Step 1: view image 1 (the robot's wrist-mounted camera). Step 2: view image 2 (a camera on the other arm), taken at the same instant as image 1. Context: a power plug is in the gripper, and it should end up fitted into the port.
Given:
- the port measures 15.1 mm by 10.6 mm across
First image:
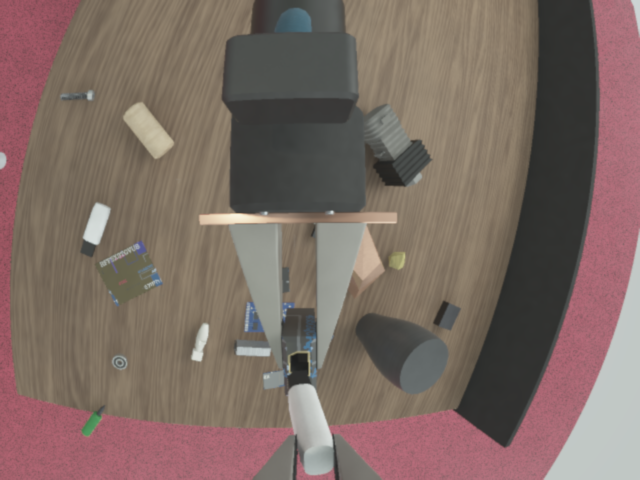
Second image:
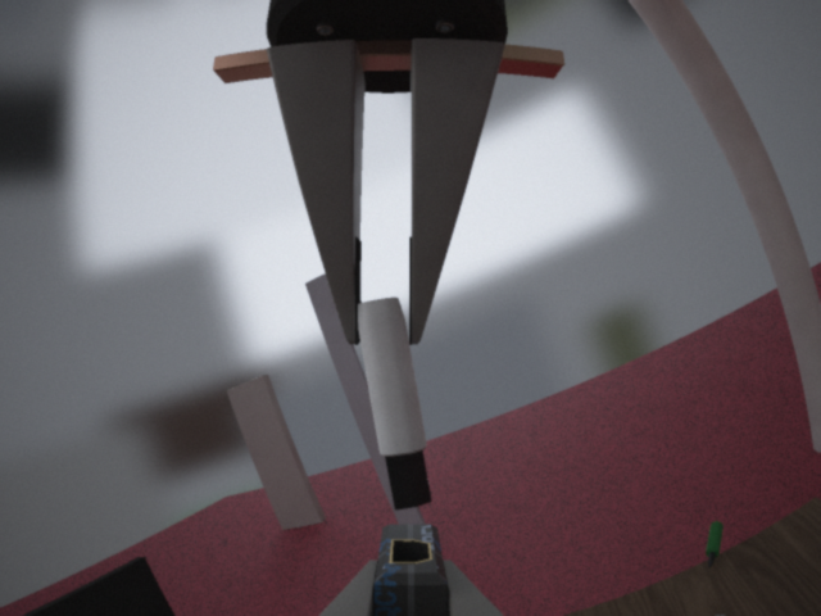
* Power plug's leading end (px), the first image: (297, 382)
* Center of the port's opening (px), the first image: (299, 364)
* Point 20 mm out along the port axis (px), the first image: (298, 383)
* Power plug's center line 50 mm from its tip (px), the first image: (315, 448)
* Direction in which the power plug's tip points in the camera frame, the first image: [-0.19, -0.17, 0.97]
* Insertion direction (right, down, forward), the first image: [-0.03, -0.15, 0.99]
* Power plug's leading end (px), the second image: (413, 499)
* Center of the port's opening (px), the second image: (410, 551)
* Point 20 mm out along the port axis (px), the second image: (410, 488)
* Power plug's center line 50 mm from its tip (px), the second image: (383, 327)
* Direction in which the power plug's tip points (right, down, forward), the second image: [0.17, 0.98, -0.12]
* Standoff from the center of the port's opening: 16 mm
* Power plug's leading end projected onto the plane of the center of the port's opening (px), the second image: (413, 548)
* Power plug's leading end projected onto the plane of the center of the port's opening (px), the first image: (298, 367)

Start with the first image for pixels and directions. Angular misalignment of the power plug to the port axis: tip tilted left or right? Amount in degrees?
Left, 10°

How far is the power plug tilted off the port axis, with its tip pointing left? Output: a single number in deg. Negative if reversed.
10

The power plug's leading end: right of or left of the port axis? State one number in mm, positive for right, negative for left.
-1

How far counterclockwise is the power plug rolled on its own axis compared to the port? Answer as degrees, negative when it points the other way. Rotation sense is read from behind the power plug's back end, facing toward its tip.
0

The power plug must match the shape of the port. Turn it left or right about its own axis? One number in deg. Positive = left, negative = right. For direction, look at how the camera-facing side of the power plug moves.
0

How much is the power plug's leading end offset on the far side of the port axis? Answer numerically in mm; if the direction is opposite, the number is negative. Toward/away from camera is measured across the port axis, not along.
2

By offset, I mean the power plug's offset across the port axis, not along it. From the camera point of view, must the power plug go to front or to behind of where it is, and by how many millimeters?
To front, 2 mm
